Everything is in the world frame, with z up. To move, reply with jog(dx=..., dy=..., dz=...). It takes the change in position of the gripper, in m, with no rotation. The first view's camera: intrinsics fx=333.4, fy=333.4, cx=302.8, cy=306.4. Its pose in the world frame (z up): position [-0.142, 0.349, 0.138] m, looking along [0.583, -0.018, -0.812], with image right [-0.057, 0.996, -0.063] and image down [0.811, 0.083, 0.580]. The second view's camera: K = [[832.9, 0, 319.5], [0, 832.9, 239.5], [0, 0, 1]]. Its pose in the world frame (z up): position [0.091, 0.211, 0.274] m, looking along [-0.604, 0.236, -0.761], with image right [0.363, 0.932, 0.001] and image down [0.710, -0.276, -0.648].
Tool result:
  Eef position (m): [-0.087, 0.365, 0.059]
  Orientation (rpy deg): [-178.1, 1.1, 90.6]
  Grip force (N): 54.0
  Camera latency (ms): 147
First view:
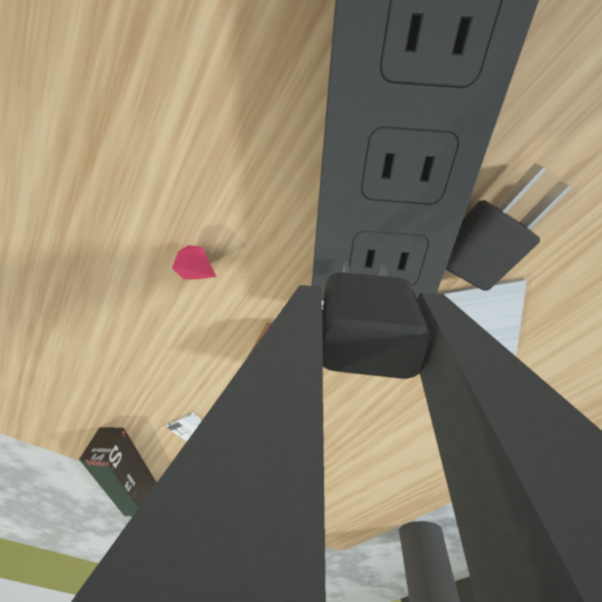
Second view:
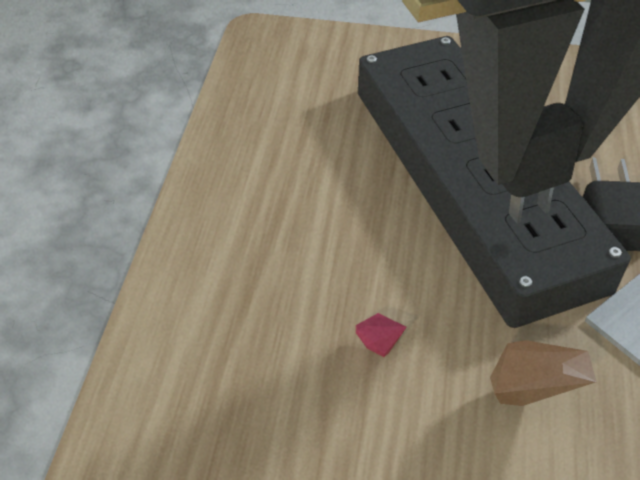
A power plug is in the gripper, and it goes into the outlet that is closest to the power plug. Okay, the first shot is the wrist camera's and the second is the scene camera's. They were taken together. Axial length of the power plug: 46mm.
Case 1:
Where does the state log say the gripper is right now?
[-0.087, 0.365, 0.059]
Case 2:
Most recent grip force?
54.0 N
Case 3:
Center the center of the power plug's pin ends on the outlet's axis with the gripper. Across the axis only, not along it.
jog(dx=0.000, dy=0.010, dz=0.000)
